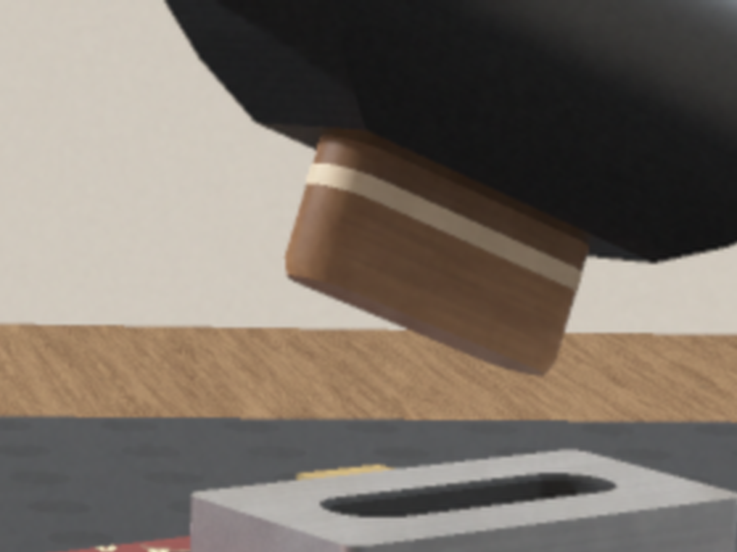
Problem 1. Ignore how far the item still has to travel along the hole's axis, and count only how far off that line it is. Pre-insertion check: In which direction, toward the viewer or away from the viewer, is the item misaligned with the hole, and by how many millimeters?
Away from the viewer, 2.4 mm
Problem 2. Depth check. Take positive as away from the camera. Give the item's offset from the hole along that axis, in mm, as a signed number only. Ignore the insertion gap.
+2.4
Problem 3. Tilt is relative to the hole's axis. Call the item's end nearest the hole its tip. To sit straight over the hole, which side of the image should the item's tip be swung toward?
Right
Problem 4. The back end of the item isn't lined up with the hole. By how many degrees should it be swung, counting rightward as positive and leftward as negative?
-13°
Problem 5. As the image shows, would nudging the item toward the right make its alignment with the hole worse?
No
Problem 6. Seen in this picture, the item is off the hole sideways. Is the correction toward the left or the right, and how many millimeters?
Toward the right, 5.1 mm
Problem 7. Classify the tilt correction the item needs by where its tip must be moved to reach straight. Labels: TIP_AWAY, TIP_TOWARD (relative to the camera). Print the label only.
TIP_AWAY
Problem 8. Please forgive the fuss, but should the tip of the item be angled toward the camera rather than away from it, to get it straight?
No
